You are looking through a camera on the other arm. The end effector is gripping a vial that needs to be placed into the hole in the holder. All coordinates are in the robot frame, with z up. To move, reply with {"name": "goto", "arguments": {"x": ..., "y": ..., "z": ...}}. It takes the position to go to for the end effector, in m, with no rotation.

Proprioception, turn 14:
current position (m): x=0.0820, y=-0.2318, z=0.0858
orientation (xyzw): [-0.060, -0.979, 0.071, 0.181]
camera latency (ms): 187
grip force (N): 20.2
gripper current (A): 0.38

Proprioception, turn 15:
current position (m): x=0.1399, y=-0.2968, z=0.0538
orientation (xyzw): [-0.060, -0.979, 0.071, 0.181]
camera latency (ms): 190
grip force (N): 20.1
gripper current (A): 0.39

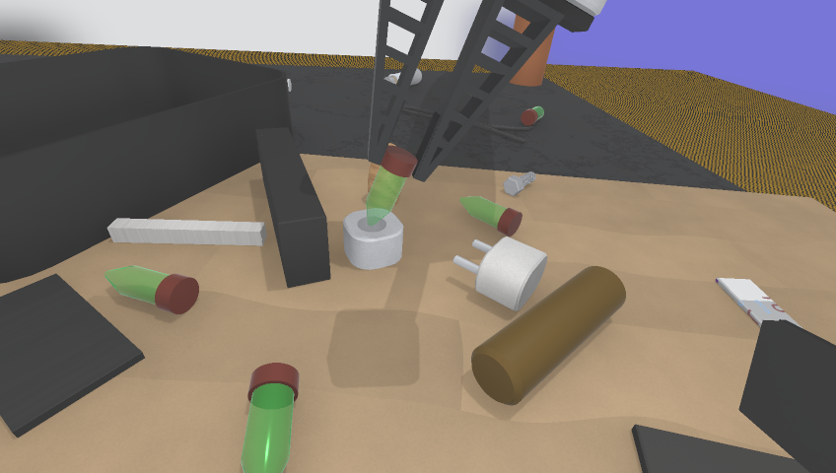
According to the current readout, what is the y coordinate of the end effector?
-0.2968
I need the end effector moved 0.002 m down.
{"name": "goto", "arguments": {"x": 0.1399, "y": -0.2968, "z": 0.0518}}
